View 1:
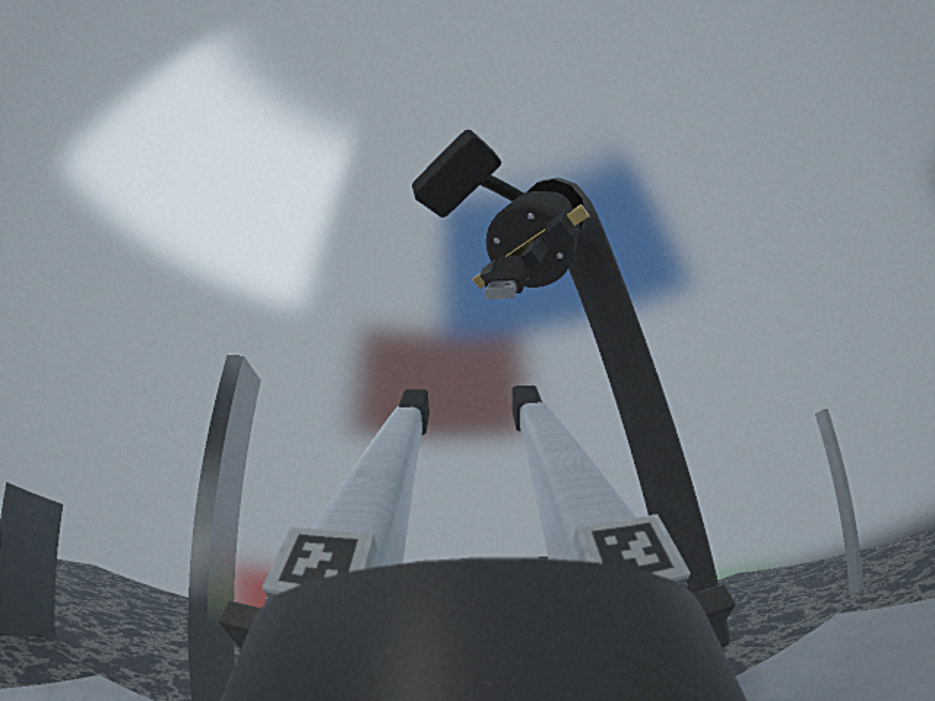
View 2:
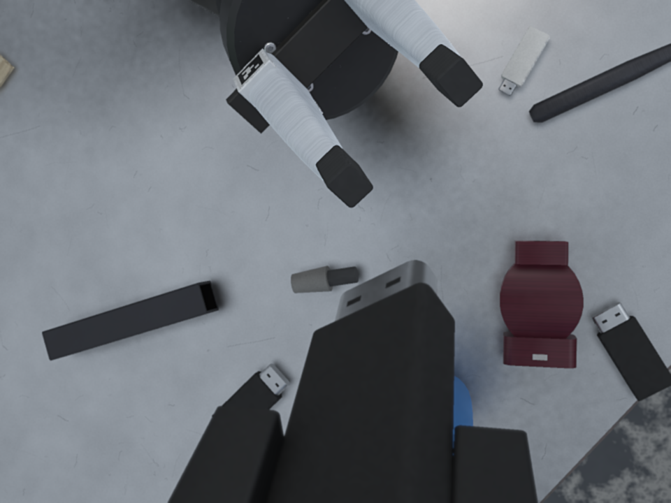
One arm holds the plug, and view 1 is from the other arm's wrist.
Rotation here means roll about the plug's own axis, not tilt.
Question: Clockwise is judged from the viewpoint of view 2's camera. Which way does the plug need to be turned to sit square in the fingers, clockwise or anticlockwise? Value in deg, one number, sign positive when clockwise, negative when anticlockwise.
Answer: +31

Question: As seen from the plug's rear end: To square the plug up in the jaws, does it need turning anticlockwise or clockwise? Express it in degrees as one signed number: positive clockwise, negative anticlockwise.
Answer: +31

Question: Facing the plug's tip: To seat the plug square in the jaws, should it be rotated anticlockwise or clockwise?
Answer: anticlockwise
